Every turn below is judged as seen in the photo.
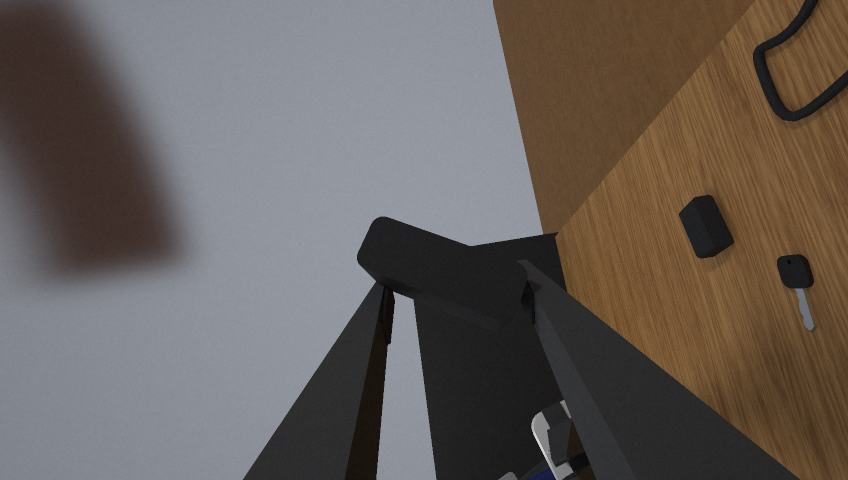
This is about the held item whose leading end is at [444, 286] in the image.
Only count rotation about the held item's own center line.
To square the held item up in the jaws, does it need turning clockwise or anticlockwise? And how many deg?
29° anticlockwise
